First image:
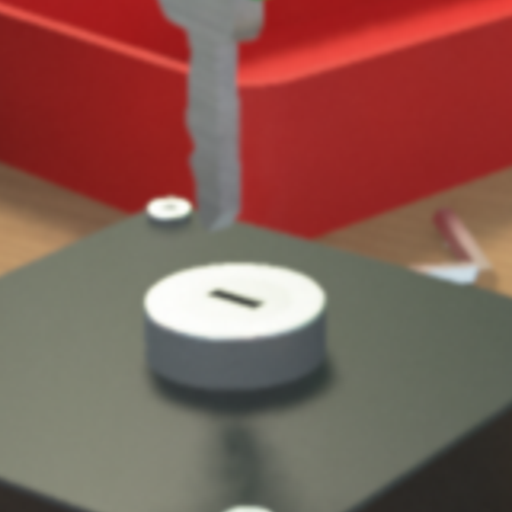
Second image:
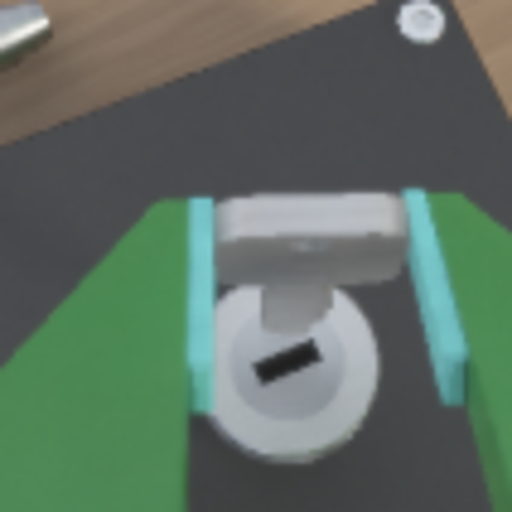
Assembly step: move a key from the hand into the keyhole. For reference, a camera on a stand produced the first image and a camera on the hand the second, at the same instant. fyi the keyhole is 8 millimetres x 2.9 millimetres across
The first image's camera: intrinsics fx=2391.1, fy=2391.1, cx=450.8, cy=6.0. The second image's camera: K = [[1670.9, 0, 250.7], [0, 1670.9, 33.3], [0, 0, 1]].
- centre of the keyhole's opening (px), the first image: [235, 299]
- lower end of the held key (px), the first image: [214, 226]
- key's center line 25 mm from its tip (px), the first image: [209, 23]
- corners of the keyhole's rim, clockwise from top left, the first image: [201, 295], [216, 287], [269, 302], [254, 310]
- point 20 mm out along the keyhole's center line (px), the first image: [233, 141]
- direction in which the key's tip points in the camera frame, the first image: [0.00, 0.96, 0.29]
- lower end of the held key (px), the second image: [294, 323]
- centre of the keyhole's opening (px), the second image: [287, 362]
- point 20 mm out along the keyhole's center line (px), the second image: [294, 325]
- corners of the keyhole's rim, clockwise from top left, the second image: [251, 363], [313, 337], [323, 360], [261, 386]
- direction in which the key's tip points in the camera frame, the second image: [-0.02, 0.39, 0.92]
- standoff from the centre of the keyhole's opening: 9.7 mm
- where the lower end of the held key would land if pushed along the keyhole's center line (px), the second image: [290, 341]
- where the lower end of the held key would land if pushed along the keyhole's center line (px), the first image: [215, 302]
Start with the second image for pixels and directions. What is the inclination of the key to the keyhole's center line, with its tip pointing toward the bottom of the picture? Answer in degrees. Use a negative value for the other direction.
1
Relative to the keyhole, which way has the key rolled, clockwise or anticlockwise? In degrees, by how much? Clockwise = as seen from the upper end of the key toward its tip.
clockwise, 21 deg
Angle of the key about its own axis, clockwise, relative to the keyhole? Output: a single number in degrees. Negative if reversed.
21
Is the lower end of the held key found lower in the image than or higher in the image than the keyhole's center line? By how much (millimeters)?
higher, 2.4 mm
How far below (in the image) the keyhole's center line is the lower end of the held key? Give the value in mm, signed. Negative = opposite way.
-2.4
